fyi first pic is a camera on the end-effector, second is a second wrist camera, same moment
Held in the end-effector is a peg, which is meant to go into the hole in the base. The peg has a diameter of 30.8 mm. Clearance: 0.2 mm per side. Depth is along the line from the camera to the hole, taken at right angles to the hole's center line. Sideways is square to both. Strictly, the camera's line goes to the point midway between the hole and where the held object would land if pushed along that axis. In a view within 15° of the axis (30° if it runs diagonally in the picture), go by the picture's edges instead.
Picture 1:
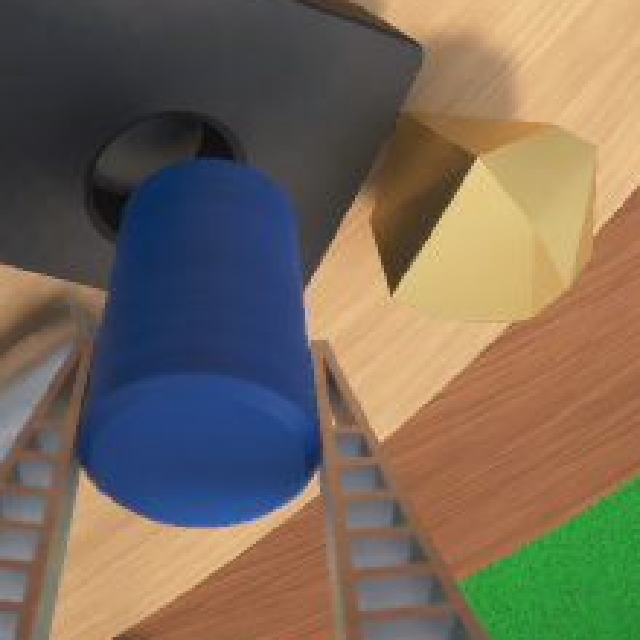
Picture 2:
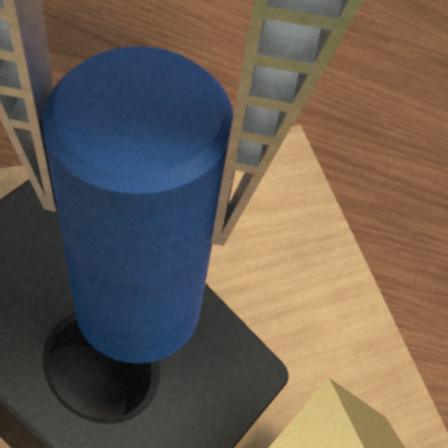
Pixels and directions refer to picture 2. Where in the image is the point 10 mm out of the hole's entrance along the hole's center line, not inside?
[114, 352]
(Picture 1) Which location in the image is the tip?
[208, 224]
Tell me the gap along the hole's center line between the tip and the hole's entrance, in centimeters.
2.54
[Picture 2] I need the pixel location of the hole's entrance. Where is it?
[103, 364]
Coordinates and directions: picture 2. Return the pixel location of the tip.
[137, 311]
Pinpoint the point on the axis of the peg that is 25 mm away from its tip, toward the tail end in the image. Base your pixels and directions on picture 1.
[204, 304]
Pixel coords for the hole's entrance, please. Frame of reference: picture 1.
[168, 185]
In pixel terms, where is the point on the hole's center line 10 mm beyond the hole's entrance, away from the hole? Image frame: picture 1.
[183, 209]
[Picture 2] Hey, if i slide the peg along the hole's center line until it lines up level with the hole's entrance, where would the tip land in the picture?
[108, 348]
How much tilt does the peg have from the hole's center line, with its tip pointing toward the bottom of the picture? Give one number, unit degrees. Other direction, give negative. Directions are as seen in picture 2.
5
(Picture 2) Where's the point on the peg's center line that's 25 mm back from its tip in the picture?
[138, 250]
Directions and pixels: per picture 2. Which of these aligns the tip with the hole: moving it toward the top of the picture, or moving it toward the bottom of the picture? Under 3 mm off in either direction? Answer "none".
down
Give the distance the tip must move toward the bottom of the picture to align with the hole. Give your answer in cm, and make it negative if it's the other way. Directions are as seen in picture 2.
0.52
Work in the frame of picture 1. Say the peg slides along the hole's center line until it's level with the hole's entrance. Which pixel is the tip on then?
[167, 163]
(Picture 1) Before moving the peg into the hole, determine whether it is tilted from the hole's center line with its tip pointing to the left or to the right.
right
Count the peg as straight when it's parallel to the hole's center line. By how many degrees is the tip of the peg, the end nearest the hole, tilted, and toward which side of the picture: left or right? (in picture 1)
18° to the right
